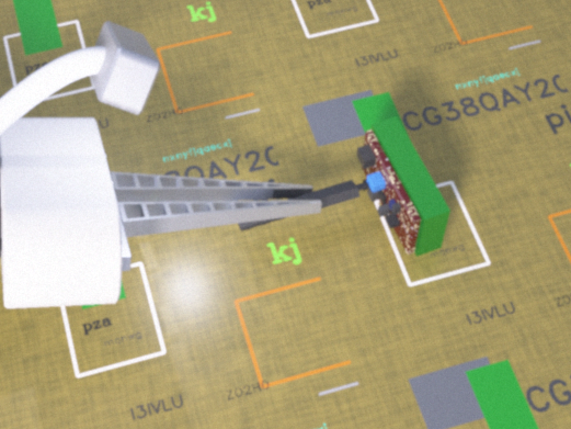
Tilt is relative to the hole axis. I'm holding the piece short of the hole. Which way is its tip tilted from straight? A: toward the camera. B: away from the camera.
A

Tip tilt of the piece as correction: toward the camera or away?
As correction, the tip should be tilted 4° away from the camera.

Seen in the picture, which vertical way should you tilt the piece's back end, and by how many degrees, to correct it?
Down, 2°

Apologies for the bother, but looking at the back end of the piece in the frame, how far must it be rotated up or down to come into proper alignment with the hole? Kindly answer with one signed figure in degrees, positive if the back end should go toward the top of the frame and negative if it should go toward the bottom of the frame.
-2°
